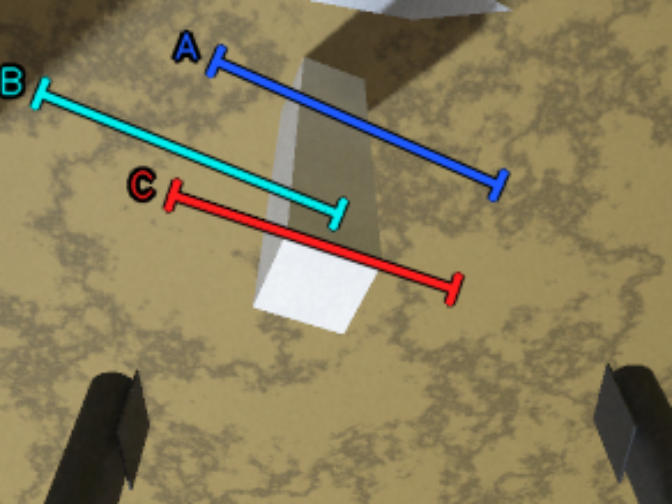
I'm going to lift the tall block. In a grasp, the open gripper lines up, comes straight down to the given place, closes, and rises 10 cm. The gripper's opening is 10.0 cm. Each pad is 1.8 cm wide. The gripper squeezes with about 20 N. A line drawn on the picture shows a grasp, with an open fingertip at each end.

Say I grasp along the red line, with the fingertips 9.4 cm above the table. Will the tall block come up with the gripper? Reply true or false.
true
